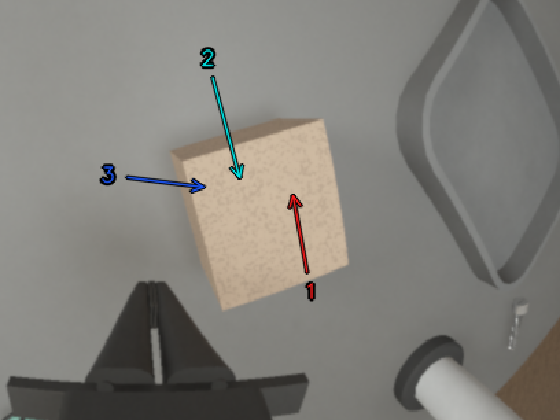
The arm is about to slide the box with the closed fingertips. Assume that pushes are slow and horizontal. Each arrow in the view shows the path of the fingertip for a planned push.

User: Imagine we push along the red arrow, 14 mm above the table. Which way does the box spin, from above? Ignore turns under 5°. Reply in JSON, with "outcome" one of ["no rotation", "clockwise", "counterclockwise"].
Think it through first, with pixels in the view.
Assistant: The push goes from (307, 272) to (293, 195).
In the view, it goes mostly up.
The center of mass is at (255, 204). Projected to the push's height, it's at (246, 197).
The push's line passes right of the center of mass.
Pushing up, right of the center of mass, turns it counterclockwise.
Answer: {"outcome": "counterclockwise"}
